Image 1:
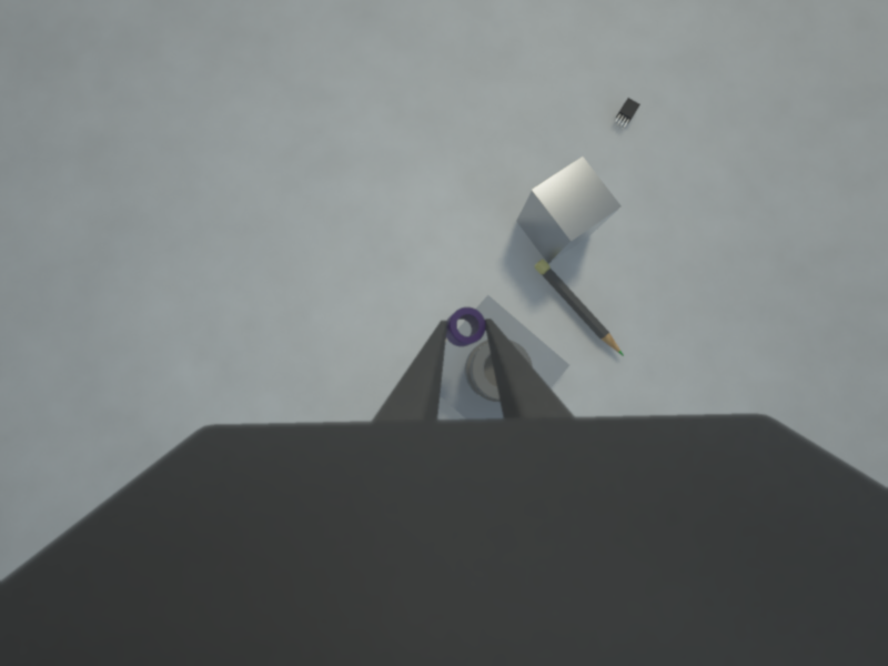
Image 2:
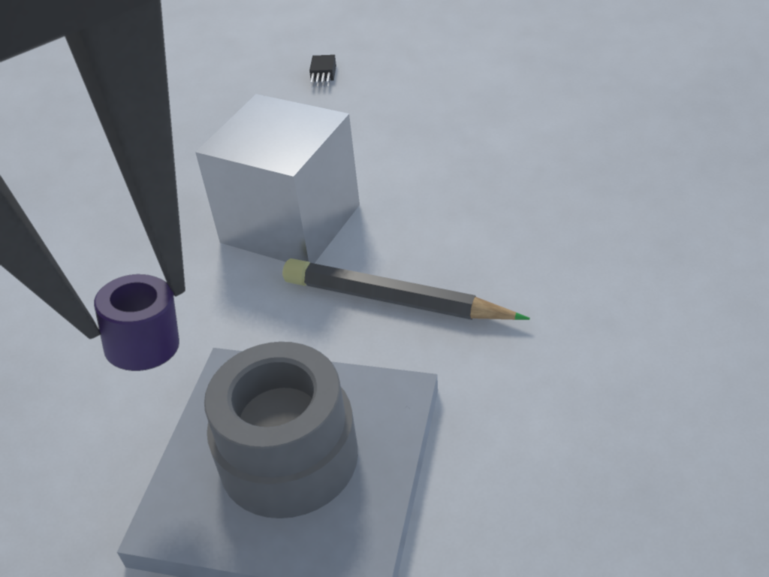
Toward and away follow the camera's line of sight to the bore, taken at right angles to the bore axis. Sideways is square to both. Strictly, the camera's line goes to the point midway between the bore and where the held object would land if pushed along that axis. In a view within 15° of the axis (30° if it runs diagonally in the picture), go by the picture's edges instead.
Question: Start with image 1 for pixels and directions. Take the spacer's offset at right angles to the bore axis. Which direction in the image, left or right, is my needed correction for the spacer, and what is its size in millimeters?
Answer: Right, 25.6 mm
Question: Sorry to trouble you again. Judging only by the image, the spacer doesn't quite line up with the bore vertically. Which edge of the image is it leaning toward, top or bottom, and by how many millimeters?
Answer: Top, 21.7 mm
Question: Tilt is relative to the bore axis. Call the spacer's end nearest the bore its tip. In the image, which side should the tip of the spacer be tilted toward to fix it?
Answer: Right
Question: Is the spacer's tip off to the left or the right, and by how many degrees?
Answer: The left, 8°
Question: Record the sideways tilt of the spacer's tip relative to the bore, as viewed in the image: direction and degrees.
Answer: Left, 8°
